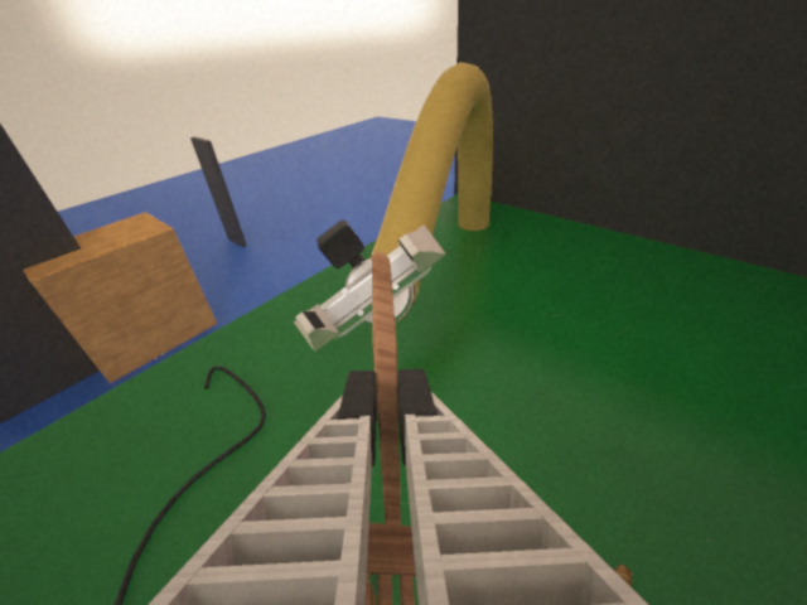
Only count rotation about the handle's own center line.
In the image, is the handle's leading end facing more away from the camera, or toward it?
away
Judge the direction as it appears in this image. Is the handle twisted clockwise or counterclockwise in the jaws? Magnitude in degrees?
clockwise, 25°
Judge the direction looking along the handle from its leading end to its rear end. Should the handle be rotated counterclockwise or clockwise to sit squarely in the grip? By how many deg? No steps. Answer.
clockwise, 25°
